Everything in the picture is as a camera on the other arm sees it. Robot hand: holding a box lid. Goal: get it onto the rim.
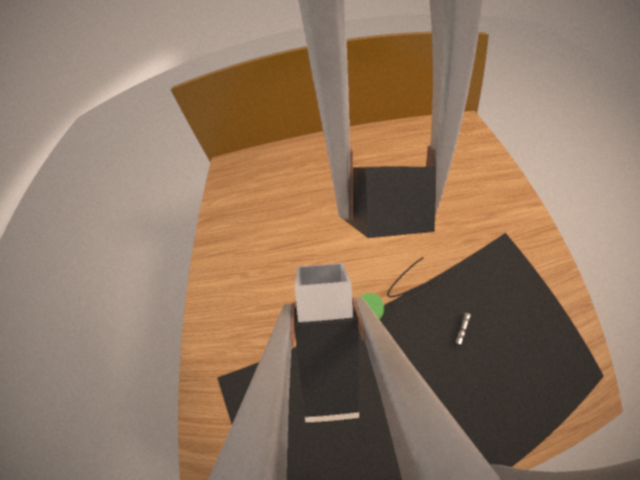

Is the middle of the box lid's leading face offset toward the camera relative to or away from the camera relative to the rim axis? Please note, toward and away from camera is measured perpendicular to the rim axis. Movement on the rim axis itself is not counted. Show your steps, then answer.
Leading end at [385, 225], rim at [321, 273]
Gap along the axis ≈ 26.0 mm
Pushed straight on, it lands at [386, 277]
Its miss has a component of 7.0 px toward the camera
Scale that way ≈ 0.64 px/mm
Offset = 7.0 / 0.64 = 10.9 mm
Answer: toward
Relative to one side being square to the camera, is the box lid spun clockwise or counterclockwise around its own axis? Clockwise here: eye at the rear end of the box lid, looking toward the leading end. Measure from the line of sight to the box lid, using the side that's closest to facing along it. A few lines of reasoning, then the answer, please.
Across its leading end, its midline runs from [354, 228] to [414, 223]
Square to the camera, that would run from [353, 225] to [418, 226]
So it's rolled about 22° counterclockwise
Answer: counterclockwise
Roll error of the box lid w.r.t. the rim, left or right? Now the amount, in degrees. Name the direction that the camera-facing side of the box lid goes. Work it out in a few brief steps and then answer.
Across its leading end, its midline runs from [354, 228] to [414, 223]
Matched to the rim, that would run from [353, 227] to [416, 224]
So it's rolled about 7° right
Answer: right, 7°
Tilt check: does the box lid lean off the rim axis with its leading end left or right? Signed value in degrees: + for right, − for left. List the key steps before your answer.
Leading end at [385, 225]
20 mm back along its center line: [385, 183]
If it were straight, that would be at [383, 183]
The difference has a component of 1.4 px right
At about 2.1 px/mm, that's 1.4 / 2.1 = 0.7 mm
Its rear end leans asin(0.7 / 20) = 2° that way, so its leading end points left
Answer: -2
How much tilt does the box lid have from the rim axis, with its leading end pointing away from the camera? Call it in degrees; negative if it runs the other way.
3
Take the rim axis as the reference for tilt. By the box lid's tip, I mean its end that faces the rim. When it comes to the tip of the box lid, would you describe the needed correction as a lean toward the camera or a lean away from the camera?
Toward
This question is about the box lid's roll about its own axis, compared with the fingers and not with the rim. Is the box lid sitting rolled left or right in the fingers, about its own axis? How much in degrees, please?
right, 11°
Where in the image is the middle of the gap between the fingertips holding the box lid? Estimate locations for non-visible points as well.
[388, 214]
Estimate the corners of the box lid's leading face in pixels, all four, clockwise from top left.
[343, 220], [398, 216], [434, 232], [367, 238]
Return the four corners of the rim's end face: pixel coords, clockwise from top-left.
[297, 266], [342, 262], [351, 282], [294, 287]
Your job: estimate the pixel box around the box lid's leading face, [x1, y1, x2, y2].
[343, 216, 434, 238]
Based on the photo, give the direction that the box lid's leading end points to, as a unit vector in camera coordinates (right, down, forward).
[0.05, 0.97, 0.22]
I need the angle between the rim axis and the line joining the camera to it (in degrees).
72°
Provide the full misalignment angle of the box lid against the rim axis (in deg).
4°
